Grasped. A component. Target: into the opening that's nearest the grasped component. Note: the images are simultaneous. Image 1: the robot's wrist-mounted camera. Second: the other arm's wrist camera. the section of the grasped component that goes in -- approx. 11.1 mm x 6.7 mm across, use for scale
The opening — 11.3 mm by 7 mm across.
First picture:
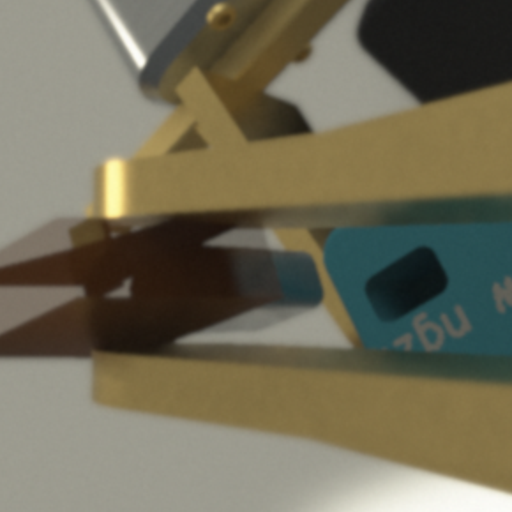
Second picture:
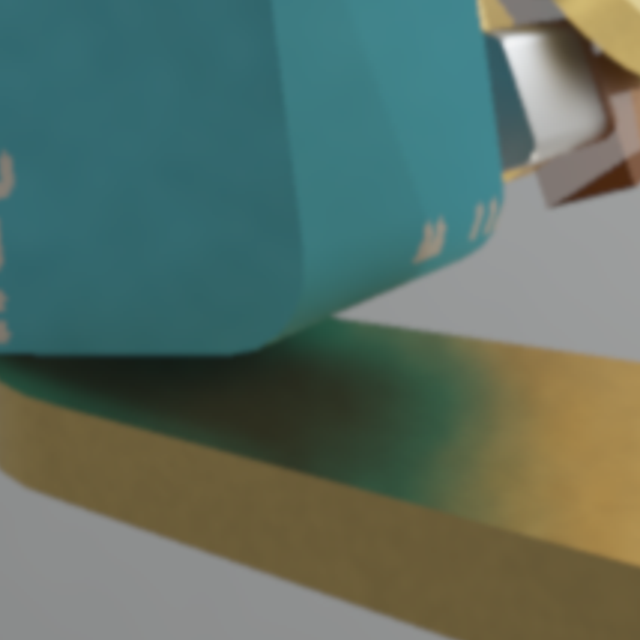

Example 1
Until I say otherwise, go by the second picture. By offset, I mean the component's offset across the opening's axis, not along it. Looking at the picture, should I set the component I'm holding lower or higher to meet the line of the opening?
higher

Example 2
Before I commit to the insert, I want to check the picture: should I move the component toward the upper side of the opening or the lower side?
Move it toward the upper side in the picture.
